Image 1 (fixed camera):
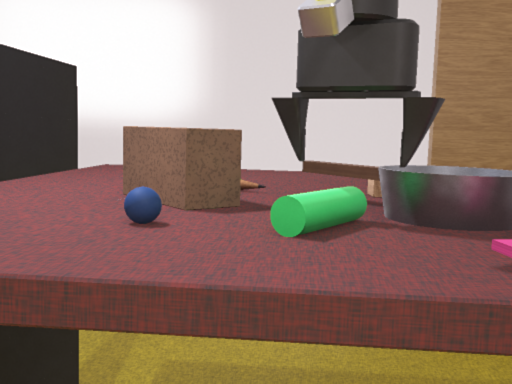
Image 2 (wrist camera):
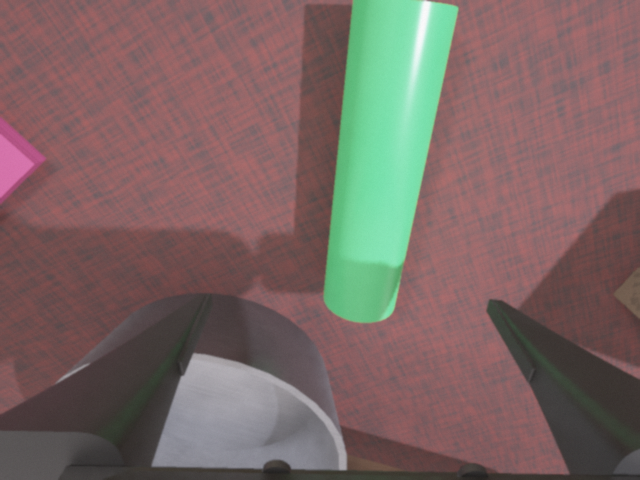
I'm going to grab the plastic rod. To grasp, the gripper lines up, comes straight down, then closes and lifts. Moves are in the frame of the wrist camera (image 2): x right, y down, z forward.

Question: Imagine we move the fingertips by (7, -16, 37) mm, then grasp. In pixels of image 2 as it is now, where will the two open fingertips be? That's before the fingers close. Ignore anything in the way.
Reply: (252, 249) and (466, 252)

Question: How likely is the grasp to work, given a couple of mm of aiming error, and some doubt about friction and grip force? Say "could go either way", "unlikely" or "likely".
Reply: likely

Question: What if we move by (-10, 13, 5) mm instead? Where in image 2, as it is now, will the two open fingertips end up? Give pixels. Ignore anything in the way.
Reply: (188, 333) and (452, 338)

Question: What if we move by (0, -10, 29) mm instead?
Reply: (232, 263) and (456, 267)

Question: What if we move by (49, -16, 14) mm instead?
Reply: (352, 251) and (600, 256)

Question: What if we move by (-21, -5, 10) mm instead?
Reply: (162, 281) and (418, 285)
